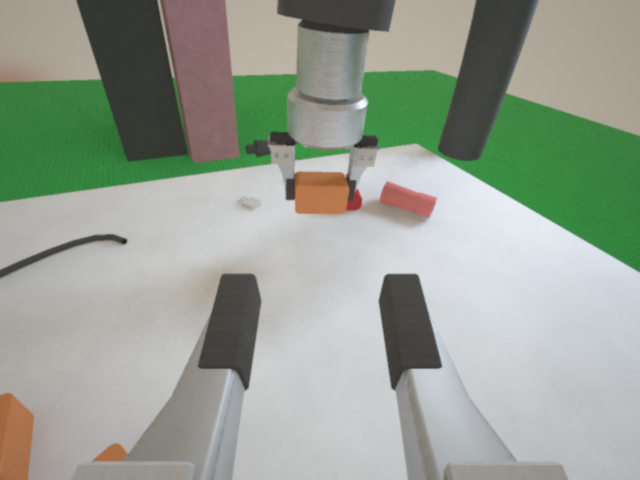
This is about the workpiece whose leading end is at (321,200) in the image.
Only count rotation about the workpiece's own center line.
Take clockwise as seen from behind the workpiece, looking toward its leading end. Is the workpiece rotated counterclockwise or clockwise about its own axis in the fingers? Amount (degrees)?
0°
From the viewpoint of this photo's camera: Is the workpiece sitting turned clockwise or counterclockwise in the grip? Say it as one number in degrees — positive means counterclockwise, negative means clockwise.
0
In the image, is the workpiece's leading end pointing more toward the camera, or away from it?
toward
